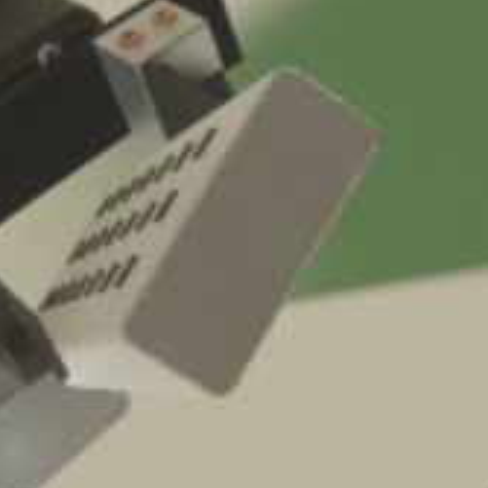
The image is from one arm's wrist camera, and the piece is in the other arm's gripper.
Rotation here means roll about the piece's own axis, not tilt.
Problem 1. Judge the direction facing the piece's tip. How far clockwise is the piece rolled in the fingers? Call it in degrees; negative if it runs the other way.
-23
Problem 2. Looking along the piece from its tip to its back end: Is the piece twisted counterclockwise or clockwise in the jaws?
counterclockwise
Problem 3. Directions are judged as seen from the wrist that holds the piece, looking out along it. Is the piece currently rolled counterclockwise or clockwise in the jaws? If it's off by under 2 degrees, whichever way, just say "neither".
clockwise
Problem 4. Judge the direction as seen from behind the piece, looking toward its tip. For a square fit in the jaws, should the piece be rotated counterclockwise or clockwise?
counterclockwise
